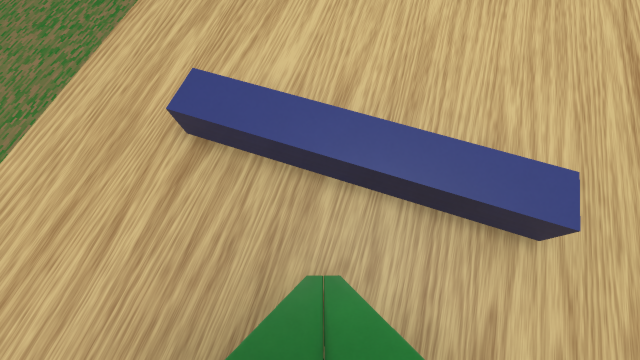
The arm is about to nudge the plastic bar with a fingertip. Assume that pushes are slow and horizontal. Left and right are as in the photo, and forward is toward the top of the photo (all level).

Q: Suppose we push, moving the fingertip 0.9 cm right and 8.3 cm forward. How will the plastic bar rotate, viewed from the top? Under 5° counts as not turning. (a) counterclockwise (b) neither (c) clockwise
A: c
